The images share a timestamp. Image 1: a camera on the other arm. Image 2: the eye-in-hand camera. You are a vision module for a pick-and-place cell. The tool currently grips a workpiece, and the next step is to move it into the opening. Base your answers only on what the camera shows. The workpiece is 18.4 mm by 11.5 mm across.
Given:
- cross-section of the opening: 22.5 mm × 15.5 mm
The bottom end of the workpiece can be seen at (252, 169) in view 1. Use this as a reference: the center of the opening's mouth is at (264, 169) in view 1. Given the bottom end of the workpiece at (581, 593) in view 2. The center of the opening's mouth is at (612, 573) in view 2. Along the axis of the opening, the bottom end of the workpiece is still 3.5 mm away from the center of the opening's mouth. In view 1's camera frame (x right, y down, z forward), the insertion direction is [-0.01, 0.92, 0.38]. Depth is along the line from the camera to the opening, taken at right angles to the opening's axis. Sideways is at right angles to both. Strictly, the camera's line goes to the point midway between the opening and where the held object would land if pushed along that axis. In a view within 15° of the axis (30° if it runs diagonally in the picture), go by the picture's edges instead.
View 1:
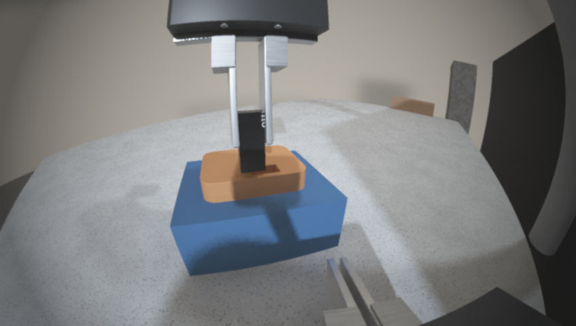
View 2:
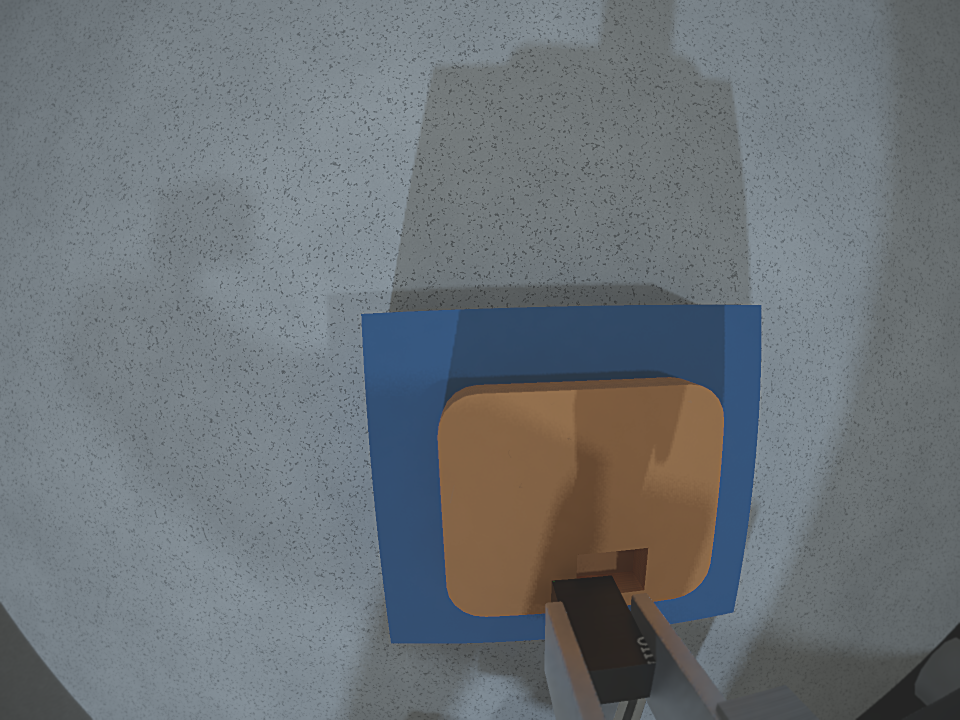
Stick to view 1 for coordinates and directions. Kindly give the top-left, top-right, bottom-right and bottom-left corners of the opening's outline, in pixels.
(248, 167), (275, 164), (280, 171), (252, 175)
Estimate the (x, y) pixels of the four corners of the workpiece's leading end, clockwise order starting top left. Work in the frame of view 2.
(551, 580), (611, 575), (609, 606), (550, 611)
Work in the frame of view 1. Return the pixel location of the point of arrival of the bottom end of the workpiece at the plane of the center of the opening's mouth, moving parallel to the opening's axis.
(252, 173)
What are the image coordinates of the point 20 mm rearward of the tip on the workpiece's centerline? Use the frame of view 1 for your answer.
(251, 143)
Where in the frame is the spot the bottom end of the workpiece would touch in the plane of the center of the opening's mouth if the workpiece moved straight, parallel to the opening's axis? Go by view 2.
(578, 588)
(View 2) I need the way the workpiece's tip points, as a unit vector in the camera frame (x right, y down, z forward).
[-0.01, -0.11, 0.99]
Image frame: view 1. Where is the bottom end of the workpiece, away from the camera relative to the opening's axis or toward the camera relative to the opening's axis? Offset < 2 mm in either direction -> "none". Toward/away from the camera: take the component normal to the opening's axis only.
Toward
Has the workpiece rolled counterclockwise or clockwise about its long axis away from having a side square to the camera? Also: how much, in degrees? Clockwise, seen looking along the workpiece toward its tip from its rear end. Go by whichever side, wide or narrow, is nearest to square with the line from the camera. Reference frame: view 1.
8° counterclockwise
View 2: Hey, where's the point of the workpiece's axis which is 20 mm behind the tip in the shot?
(595, 631)
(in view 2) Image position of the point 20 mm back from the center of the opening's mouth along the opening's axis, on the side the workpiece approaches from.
(629, 607)
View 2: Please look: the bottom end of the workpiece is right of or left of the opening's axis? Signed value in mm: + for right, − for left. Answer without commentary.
-11.1
